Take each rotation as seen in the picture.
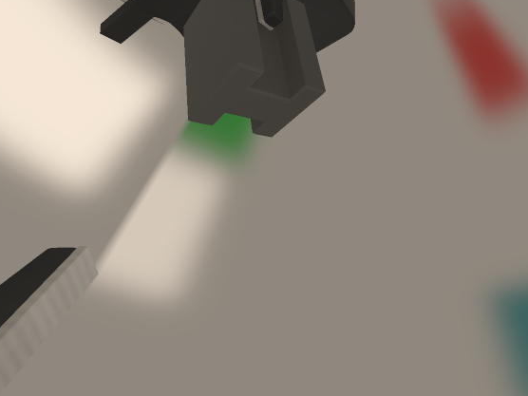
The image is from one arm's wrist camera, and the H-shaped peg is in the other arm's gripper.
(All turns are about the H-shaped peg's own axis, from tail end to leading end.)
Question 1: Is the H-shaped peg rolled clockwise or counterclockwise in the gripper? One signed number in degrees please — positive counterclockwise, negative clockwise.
16

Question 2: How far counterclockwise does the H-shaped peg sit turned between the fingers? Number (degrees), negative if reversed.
16
